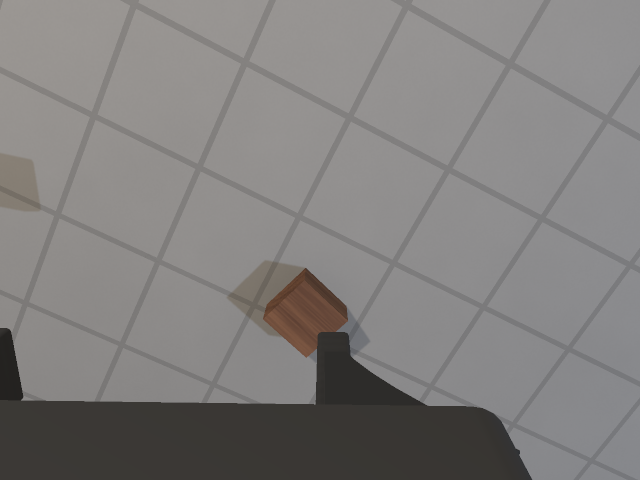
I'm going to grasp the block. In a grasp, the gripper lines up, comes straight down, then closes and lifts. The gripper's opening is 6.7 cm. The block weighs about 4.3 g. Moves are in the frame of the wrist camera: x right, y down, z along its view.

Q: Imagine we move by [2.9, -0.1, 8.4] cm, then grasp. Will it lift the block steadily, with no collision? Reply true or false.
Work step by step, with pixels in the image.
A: Open fingertips: [221, 307] and [392, 309]
Their height above the table: 0.8 cm
Way in: clear.
The fingers overlap it by 0.6 cm from their tips.
Width at the pads: 3.1 cm
Once gripped, the pads press on it head-on.
Weight: about 4.3 g
Center of mass: [306, 312], 0.2 cm horizontally from the middle of where it's gripped
The pads can hold that.
Answer: true

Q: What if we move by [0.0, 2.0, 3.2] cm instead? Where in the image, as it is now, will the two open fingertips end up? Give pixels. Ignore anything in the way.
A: [85, 405] and [317, 408]
